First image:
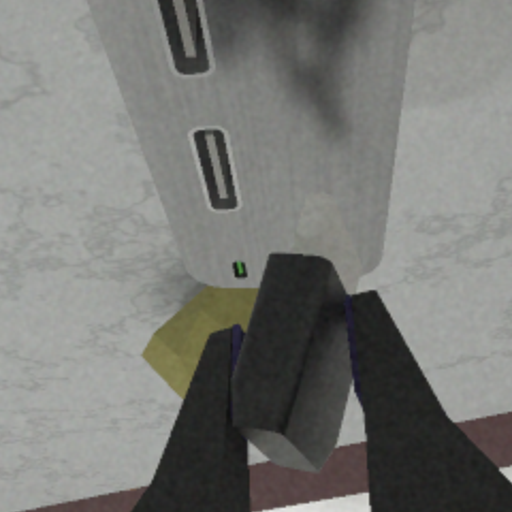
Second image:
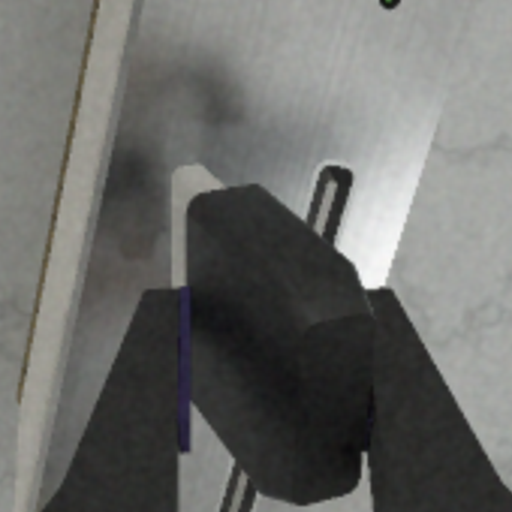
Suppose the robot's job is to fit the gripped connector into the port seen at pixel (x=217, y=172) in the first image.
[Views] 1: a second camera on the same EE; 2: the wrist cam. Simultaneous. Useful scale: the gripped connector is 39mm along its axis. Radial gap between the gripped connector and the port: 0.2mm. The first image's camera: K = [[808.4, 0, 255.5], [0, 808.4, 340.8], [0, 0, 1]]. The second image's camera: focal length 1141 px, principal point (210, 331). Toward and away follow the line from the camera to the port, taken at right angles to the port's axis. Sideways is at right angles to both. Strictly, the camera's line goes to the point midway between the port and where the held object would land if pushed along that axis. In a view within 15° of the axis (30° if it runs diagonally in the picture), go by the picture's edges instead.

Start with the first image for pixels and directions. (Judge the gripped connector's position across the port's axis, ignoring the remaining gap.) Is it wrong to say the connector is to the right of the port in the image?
No

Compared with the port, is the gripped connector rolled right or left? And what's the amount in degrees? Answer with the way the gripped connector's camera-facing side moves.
left, 13.9°

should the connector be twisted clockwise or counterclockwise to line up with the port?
clockwise

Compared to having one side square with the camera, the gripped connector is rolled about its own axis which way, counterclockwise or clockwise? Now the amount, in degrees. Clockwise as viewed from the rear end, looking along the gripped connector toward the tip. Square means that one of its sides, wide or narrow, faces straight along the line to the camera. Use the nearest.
counterclockwise, 20.6°

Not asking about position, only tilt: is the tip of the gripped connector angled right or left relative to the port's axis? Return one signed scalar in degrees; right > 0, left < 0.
16.7

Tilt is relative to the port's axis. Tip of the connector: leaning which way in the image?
Right
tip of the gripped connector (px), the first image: (336, 232)
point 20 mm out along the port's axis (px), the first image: (217, 273)
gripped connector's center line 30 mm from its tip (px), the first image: (292, 395)
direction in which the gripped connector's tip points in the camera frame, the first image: [0.26, -0.91, 0.32]
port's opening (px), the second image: (314, 249)
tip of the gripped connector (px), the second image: (187, 255)
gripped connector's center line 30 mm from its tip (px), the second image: (292, 369)
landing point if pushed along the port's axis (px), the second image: (177, 218)
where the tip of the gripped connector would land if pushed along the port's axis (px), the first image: (332, 167)

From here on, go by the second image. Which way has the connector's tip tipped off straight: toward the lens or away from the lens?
Toward the lens, by 9.3°.

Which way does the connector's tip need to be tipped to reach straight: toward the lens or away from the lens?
Away from the lens, by 9.3°.
